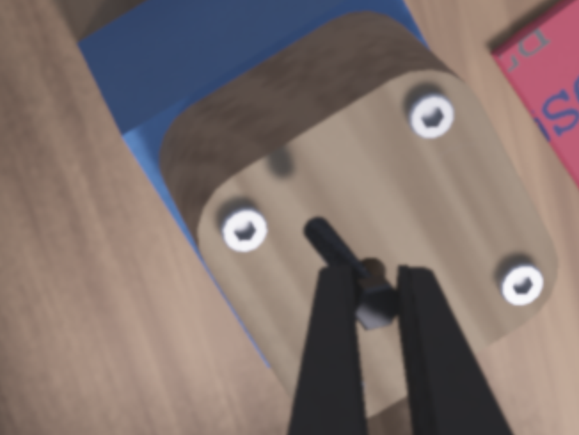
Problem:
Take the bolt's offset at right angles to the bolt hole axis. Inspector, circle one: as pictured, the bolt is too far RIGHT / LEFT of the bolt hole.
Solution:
Left
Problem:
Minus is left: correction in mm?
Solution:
7.8 mm
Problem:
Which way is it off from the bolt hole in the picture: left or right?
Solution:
Left
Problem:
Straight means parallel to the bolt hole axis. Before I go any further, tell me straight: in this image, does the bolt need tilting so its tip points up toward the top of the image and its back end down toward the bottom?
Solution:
No
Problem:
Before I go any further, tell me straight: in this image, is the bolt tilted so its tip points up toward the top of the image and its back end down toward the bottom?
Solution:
Yes
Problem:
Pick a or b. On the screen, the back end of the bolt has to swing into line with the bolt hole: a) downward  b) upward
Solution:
b
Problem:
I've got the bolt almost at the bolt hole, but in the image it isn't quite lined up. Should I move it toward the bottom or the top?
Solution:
bottom
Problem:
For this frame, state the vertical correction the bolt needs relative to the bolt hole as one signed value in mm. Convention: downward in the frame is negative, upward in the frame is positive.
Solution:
-8.6 mm
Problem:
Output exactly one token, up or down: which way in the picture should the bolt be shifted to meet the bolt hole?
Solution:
down
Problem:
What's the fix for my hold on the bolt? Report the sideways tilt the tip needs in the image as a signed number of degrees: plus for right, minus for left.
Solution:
5°
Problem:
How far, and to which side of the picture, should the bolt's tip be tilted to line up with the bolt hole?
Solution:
5° to the right
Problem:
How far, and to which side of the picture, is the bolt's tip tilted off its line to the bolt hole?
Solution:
5° to the left
